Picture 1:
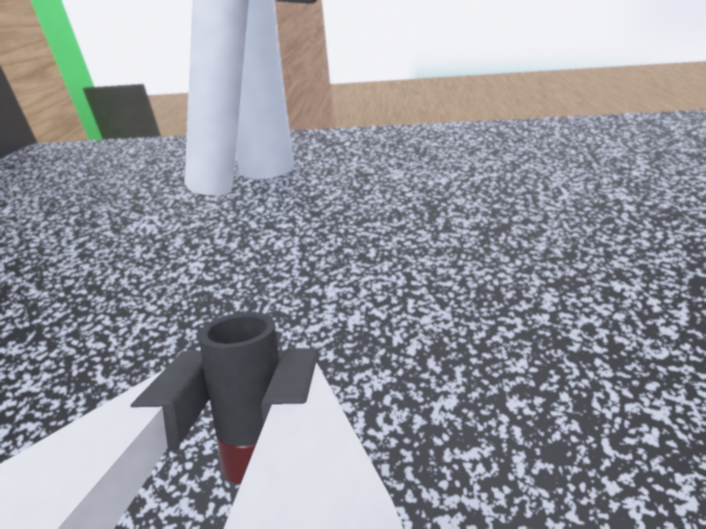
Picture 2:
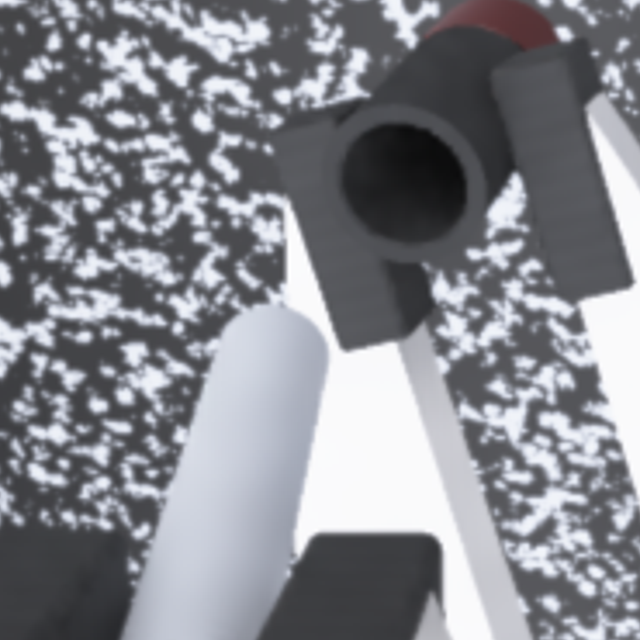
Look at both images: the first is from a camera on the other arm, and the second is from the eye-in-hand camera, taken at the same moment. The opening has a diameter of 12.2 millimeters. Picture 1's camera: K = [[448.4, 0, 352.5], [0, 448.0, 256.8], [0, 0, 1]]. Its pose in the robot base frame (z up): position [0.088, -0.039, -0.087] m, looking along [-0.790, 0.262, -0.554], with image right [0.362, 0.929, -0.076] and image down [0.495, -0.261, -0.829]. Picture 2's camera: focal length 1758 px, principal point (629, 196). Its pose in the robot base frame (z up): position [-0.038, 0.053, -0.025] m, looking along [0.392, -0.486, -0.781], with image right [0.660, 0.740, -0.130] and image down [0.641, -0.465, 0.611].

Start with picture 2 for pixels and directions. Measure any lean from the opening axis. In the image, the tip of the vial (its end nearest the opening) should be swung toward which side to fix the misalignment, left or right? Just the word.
right

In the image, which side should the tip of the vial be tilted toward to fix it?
Right
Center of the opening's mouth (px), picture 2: (403, 185)
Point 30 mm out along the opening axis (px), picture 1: (216, 187)
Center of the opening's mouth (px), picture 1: (237, 328)
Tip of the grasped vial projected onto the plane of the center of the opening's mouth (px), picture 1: (230, 330)
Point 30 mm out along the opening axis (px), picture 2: (285, 334)
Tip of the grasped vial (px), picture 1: (208, 188)
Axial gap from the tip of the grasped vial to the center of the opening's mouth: 30.1 mm
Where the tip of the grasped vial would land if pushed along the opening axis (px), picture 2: (395, 197)
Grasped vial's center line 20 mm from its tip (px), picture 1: (216, 76)

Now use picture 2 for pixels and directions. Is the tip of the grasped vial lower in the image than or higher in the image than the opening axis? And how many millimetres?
1.3 mm lower

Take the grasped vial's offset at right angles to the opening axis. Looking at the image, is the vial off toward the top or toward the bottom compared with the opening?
It's off toward the bottom of the image.
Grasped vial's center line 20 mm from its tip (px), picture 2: (238, 491)
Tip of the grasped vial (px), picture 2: (275, 349)

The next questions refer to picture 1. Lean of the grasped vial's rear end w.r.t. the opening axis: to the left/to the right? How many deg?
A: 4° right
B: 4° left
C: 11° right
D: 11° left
C

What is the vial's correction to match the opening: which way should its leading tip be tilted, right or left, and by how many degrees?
Right, 11 degrees
